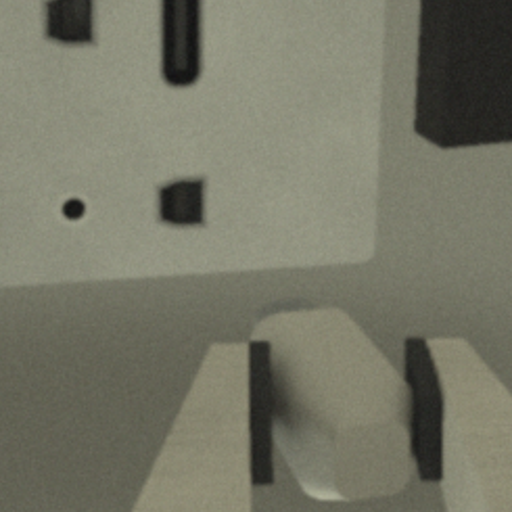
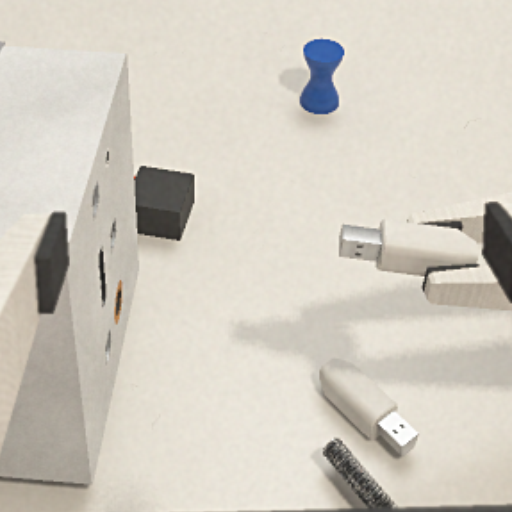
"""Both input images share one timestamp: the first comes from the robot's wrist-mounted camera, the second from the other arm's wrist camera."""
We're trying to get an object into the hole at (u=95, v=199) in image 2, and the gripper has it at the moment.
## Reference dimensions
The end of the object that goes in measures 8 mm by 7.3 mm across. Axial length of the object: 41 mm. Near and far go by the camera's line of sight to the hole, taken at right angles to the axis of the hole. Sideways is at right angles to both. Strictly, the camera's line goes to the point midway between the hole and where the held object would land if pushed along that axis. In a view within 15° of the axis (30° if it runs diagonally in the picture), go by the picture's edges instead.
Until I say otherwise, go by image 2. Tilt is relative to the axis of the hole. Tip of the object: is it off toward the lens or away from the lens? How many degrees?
Toward the lens, 4°

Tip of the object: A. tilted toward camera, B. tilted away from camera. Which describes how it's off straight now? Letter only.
A

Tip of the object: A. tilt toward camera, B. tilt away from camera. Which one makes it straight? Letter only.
B

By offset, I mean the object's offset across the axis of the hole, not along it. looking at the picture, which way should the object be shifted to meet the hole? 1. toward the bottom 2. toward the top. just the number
2

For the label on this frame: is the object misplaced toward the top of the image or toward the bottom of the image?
Bottom

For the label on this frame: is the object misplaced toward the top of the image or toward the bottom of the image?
Bottom

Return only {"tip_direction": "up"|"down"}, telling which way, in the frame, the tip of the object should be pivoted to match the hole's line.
{"tip_direction": "down"}

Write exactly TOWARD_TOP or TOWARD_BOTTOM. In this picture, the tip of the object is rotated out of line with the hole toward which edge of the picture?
TOWARD_TOP

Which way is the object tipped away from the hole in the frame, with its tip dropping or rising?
rising

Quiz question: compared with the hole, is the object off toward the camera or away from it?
Away from it

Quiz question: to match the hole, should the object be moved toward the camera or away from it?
Toward it
